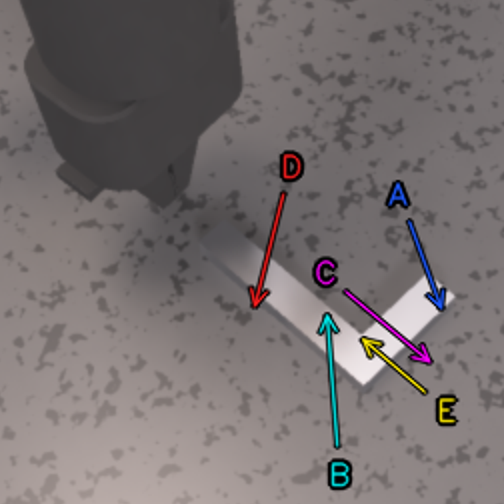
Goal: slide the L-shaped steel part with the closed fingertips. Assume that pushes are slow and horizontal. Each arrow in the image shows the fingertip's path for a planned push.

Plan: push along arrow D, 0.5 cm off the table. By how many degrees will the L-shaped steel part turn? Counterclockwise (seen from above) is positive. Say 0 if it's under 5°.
28
